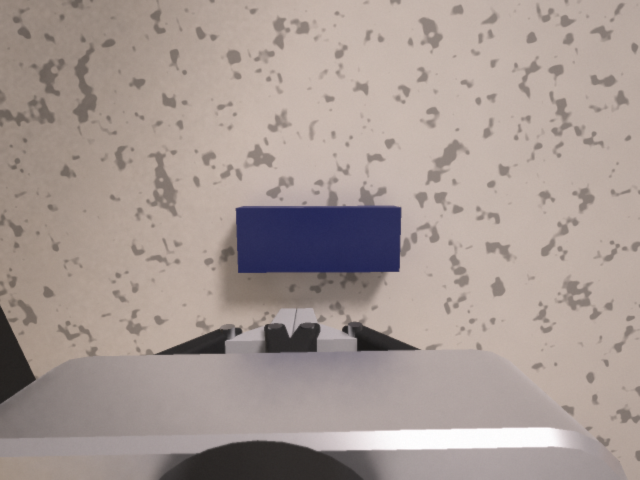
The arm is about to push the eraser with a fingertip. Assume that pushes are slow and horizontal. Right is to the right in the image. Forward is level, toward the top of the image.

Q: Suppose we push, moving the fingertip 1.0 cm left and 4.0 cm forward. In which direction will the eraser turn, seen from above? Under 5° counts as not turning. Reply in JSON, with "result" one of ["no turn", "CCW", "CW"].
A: {"result": "CW"}

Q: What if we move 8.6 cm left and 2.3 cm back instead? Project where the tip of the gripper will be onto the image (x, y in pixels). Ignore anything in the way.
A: (83, 384)

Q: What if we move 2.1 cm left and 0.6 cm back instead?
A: (243, 345)

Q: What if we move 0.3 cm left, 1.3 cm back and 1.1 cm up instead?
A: (287, 374)

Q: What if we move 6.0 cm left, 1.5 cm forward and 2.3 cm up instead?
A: (105, 312)

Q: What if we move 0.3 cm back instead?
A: (297, 337)
